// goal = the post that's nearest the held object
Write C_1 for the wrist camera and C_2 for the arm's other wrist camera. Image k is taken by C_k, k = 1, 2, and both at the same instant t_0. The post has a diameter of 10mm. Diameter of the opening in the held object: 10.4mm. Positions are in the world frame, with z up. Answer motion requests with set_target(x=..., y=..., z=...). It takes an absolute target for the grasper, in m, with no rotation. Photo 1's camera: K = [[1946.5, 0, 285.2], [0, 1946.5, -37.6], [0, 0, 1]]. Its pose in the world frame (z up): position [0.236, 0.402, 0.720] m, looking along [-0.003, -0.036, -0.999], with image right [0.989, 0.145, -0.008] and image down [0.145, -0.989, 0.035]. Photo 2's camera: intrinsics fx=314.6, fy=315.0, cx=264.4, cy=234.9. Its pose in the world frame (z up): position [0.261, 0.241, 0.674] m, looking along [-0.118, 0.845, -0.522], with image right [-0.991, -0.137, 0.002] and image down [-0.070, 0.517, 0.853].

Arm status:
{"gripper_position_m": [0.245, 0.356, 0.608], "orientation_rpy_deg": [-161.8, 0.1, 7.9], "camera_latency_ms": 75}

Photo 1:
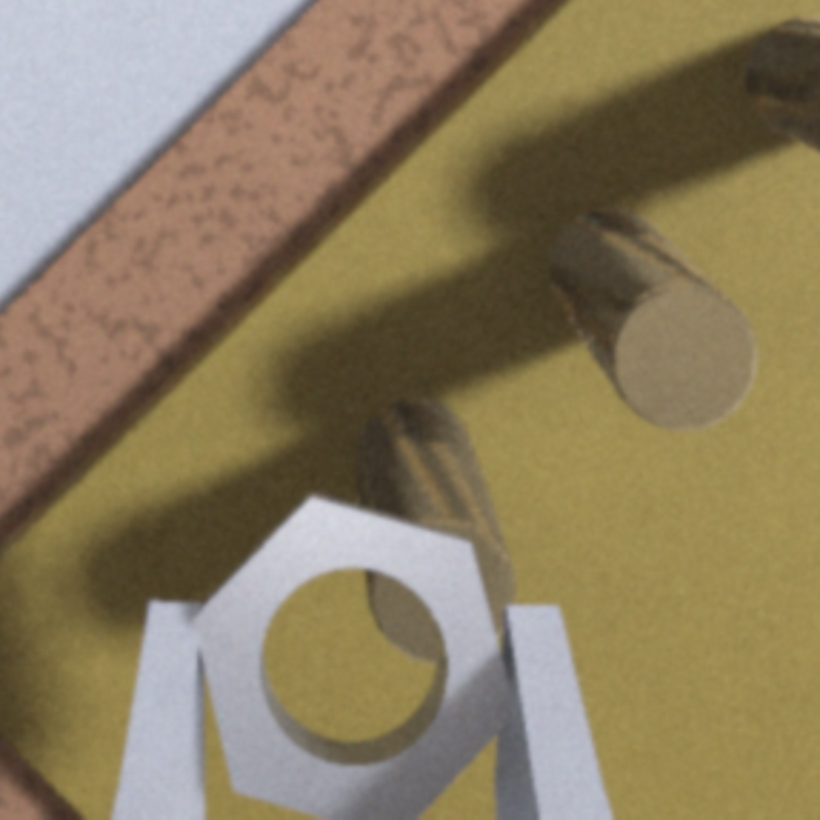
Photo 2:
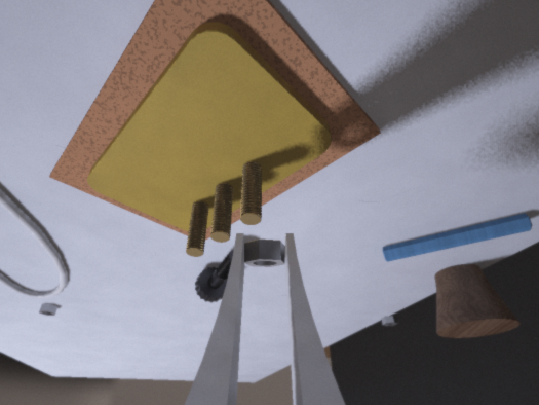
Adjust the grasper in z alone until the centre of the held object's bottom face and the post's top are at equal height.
set_target(x=0.245, y=0.356, z=0.596)
